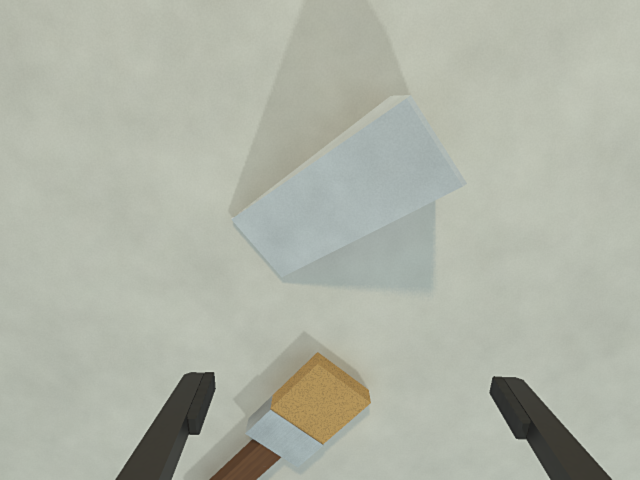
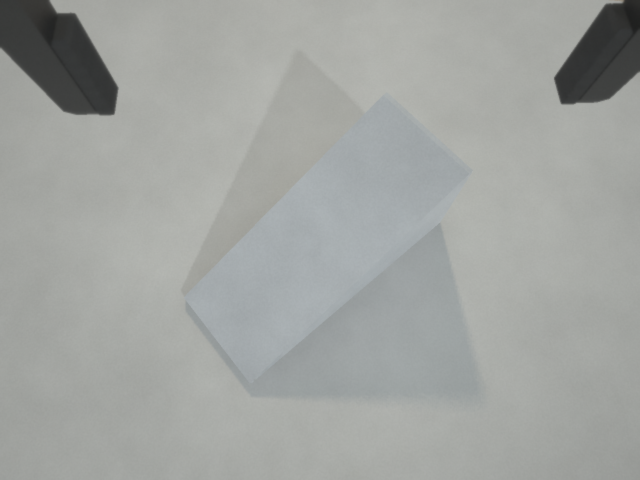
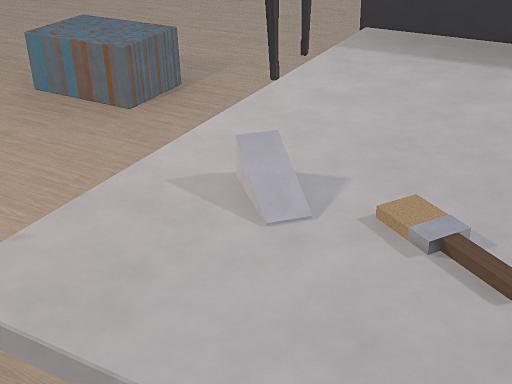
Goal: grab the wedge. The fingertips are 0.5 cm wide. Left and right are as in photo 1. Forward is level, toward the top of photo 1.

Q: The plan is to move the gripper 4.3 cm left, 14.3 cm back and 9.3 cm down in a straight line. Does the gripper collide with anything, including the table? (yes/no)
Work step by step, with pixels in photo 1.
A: Path of the gripper's tip: [353, 381] to [261, 473]
Height above the table: 13.0 cm to 3.7 cm
Nothing is in the way.
Answer: no
